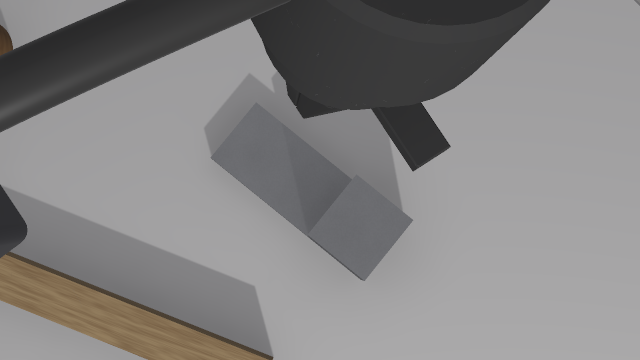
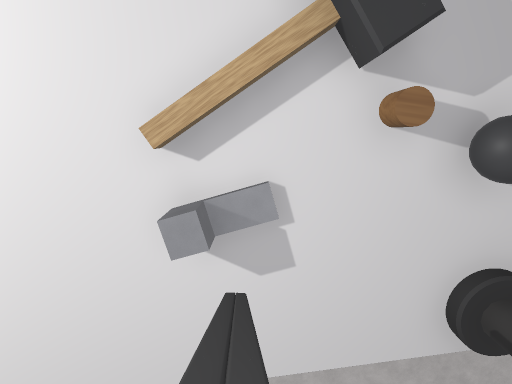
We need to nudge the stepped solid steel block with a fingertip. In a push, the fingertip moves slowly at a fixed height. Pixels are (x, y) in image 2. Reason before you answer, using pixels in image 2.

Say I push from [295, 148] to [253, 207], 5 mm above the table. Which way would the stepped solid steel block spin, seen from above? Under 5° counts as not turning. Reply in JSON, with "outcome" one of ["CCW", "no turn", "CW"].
Center of mass: [204, 222]
Looking along the push, its line passes 32 mm left of the center of mass.
Pushing on the left turns it clockwise.
Answer: {"outcome": "CW"}
